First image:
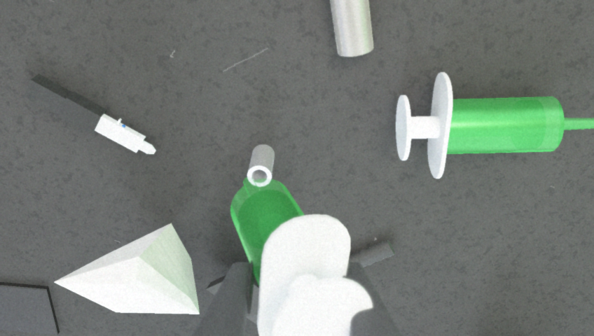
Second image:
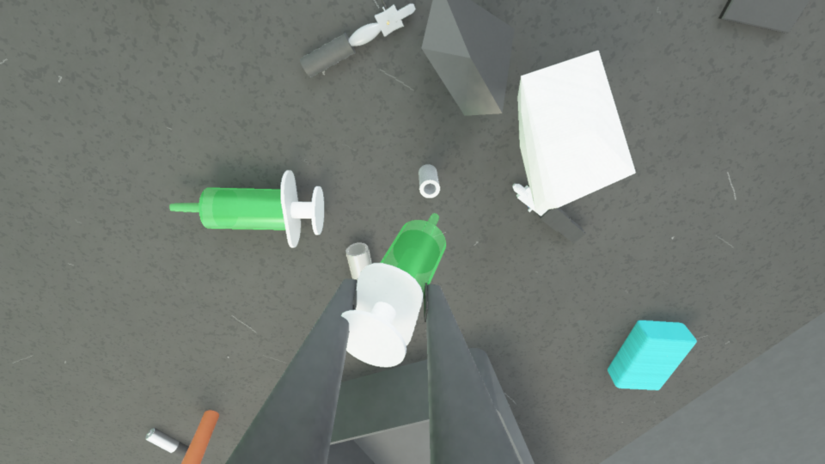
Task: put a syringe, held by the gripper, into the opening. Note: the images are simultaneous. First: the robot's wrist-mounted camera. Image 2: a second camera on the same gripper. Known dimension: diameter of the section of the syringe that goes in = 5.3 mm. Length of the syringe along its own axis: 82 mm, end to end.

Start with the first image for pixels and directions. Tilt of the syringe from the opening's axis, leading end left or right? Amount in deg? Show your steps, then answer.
Leading end at [248, 181]
50 mm back along its center line: [285, 253]
If it were straight, that would be at [229, 268]
The difference has a component of 52.5 px right
At about 3.22 px/mm, that's 52.5 / 3.22 = 16.3 mm
Its tail end leans asin(16.3 / 50) = 19° that way, so its leading end points left
Answer: Left, 19°
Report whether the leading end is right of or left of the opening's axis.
Left
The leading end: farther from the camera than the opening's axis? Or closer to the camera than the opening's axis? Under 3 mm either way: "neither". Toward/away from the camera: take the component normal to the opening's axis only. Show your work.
The first image: leading end at [248, 181], opening at [259, 176]
The second image: leading end at [435, 216], opening at [429, 189]
Let g be the gap along the axis, d the offset away from the first image's camera, and s the offset to the right in the first image
s ≈ -4.1 mm
In the first image it looks 2.8 mm out along the axis: 0.54 g + 0.84 d + 0.02 s = 2.8
In the second image it looks 14.3 mm out along the axis: 0.47 g - 0.8 d - 0.37 s = 14.3
Solving: g = 15.8 mm, d = -6.7 mm
Answer: Closer
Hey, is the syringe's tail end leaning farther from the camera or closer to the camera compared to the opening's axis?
Closer
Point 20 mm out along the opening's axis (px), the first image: [254, 202]
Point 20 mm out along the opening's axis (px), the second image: [432, 208]
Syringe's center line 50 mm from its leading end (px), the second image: [400, 281]
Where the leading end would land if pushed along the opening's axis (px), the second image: [433, 201]
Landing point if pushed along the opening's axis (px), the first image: [252, 161]
